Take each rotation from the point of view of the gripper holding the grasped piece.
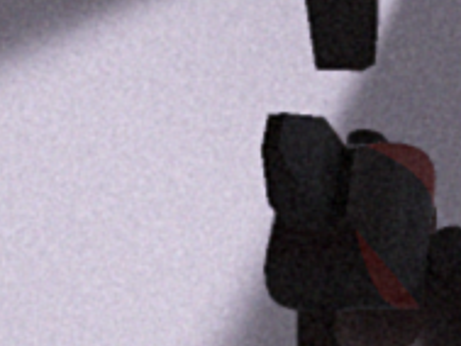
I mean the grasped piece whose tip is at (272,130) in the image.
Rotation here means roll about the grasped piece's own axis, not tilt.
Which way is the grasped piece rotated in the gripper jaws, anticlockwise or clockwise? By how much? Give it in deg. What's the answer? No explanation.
18° anticlockwise
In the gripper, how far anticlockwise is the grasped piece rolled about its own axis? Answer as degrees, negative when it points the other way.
18
